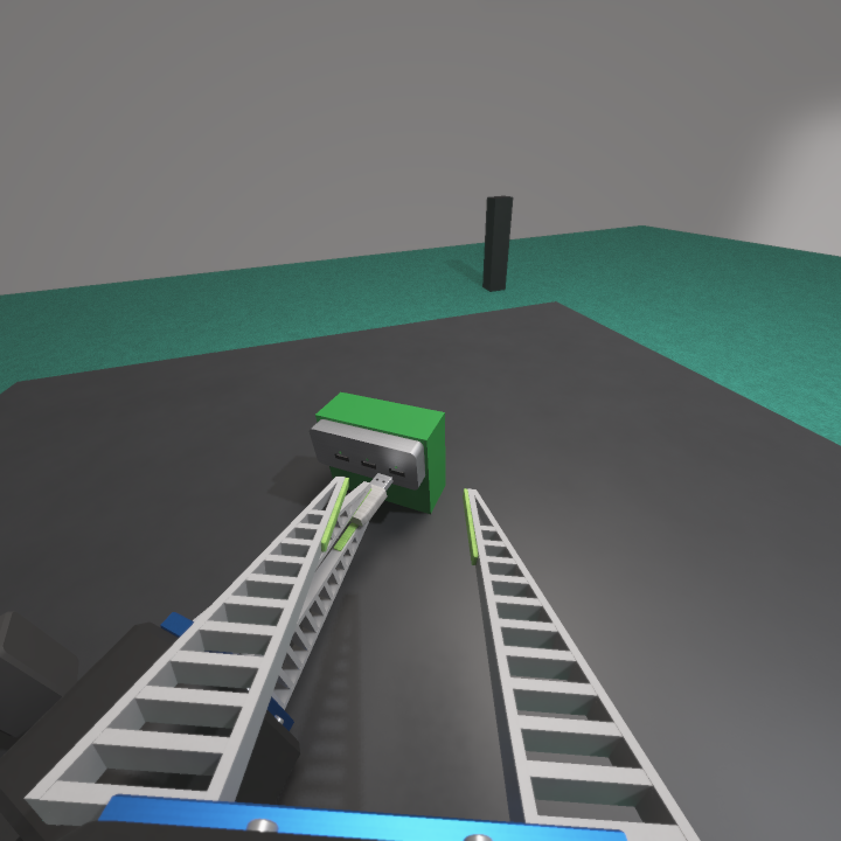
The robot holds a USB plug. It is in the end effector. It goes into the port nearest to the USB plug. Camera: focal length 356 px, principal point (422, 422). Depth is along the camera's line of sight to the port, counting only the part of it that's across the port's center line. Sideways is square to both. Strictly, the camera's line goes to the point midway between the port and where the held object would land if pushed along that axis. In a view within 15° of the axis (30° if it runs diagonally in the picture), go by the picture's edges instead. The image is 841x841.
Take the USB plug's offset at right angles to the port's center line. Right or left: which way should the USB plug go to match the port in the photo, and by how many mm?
Right, 4.7 mm
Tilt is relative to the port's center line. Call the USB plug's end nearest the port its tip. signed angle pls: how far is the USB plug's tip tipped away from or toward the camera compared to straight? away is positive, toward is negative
-5°
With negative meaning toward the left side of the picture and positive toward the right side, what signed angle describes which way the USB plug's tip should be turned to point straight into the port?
-3°
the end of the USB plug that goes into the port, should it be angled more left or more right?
left
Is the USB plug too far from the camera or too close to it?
Too far from the camera, by 2.6 mm.
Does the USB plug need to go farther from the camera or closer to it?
Closer to the camera, by 2.6 mm.
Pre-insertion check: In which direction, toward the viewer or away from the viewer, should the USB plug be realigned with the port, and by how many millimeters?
Toward the viewer, 2.6 mm
